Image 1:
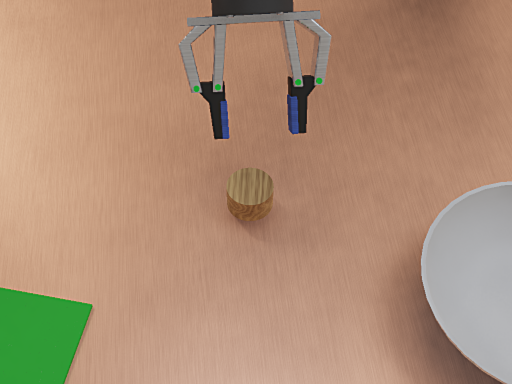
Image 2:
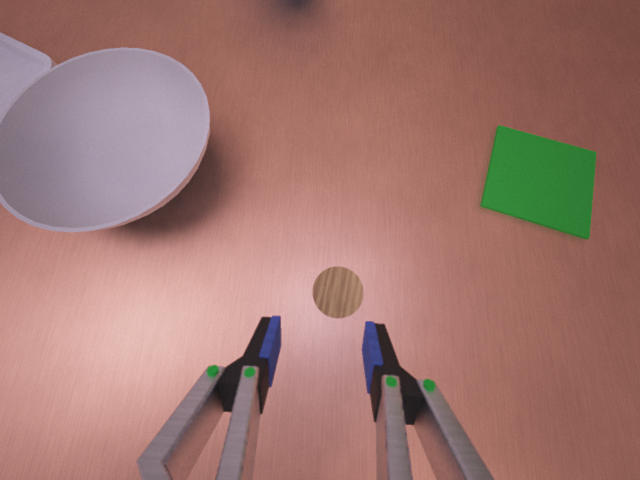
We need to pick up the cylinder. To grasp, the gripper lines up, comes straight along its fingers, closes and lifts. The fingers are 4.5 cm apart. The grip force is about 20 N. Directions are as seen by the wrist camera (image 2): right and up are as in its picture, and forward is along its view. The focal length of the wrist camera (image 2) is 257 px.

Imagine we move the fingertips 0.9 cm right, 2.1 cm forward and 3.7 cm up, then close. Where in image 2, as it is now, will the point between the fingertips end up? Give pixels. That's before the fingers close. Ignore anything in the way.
[336, 262]

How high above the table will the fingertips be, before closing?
3.8 cm

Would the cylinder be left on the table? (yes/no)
yes
